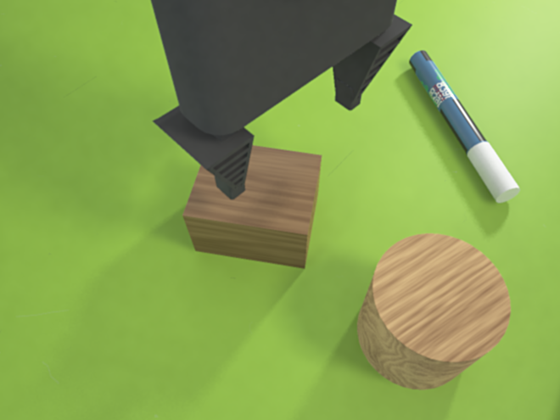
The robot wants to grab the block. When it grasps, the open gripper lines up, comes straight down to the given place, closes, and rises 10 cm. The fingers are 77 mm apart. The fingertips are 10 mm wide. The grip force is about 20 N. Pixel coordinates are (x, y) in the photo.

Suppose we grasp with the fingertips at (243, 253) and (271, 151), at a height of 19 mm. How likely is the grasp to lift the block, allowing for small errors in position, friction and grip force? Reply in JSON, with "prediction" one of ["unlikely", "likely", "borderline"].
{"prediction": "likely"}
